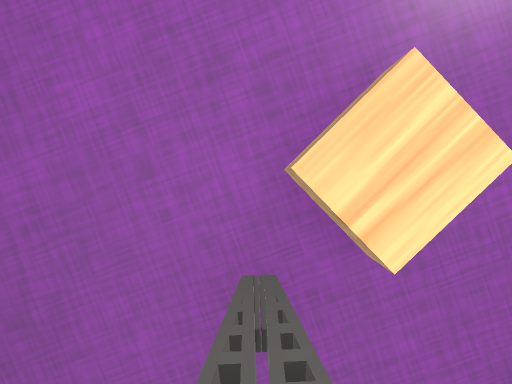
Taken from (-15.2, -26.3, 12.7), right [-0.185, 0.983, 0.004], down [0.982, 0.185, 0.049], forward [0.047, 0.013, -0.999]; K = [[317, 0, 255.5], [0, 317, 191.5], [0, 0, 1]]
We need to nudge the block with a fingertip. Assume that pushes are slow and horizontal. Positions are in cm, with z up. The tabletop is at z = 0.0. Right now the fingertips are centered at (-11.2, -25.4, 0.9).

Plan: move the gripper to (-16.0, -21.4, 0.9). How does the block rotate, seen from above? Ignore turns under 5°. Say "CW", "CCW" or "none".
CCW

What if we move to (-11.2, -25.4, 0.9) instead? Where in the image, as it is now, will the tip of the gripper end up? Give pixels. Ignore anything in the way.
(259, 285)

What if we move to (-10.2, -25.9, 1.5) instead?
(241, 316)

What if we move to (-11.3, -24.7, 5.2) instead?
(291, 345)

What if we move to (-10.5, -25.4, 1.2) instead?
(255, 306)
